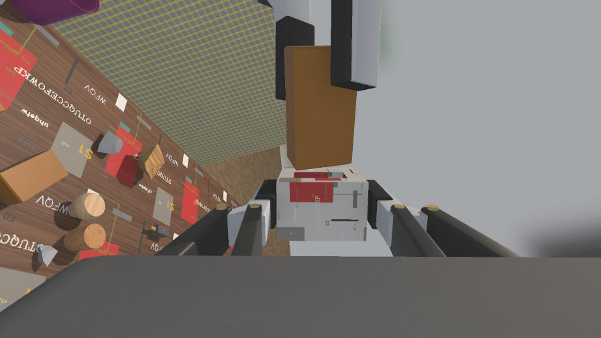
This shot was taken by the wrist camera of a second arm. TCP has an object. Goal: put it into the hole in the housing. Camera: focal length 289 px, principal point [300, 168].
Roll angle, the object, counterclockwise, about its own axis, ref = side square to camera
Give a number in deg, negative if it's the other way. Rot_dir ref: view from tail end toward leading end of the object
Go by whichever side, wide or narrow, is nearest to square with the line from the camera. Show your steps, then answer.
Across its leading end, its midline runs from [293, 164] to [342, 158]
Square to the camera, that would run from [292, 160] to [344, 161]
So it's rolled about 20° counterclockwise
Answer: 20
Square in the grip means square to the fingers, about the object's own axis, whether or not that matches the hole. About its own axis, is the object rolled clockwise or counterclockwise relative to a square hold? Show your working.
Across its leading end, its midline runs from [293, 164] to [342, 158]
Square in the fingers, that would run from [298, 168] to [336, 154]
So it's rolled about 26° clockwise
Answer: Clockwise
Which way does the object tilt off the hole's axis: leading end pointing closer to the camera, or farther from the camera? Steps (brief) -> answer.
If it were straight, the object would be seen about 82° from end-on
It's seen about 67° from end-on
Its tail end leans 82 - 67 = 15° closer to the camera, so its leading end points farther from the camera
Answer: Farther
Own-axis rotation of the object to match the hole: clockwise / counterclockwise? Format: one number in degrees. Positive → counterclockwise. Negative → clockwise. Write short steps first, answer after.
Across its leading end, its midline runs from [293, 164] to [342, 158]
Matched to the hole, that would run from [292, 161] to [344, 161]
So it's rolled about 16° counterclockwise
Answer: -16
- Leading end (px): [318, 161]
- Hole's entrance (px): [319, 174]
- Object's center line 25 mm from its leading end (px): [319, 112]
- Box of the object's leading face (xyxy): [289, 153, 348, 170]
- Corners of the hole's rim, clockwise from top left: [294, 171], [342, 172], [347, 178], [293, 178]
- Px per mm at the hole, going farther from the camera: 0.3
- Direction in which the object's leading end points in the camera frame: [0.01, 0.91, 0.42]
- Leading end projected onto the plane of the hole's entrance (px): [318, 186]
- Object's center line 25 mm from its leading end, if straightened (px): [319, 111]
